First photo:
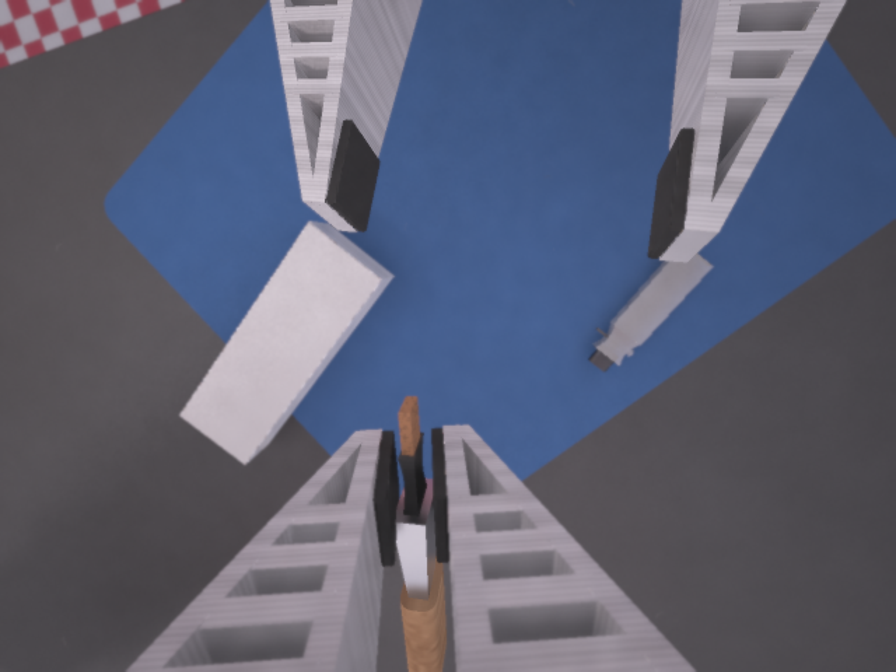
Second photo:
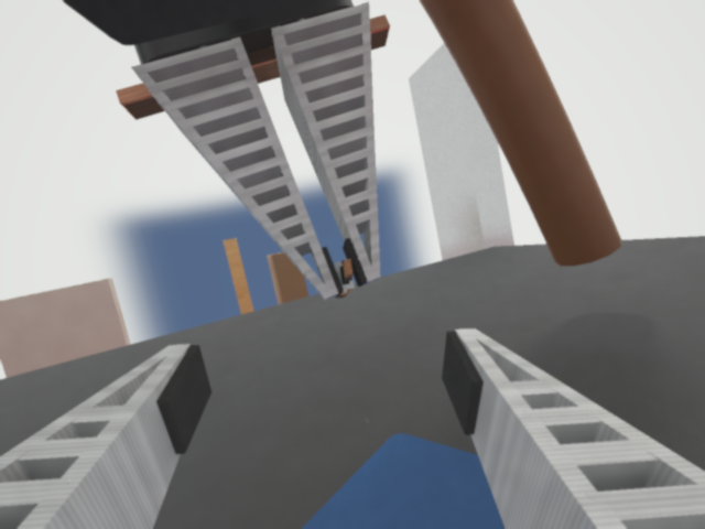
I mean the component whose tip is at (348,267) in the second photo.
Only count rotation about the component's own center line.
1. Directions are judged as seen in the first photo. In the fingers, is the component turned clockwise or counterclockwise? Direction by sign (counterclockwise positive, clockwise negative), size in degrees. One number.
-12
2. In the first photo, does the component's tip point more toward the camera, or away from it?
Toward
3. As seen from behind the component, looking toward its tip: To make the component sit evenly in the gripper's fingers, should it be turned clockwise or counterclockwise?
Clockwise
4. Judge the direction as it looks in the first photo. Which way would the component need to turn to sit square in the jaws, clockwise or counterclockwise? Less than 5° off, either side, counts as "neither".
Counterclockwise
